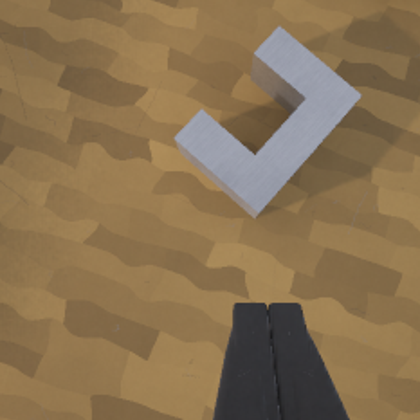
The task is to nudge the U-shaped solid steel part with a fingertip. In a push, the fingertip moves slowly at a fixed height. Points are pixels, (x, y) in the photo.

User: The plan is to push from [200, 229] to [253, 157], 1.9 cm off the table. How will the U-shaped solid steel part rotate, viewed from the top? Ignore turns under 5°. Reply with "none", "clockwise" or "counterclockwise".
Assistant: none
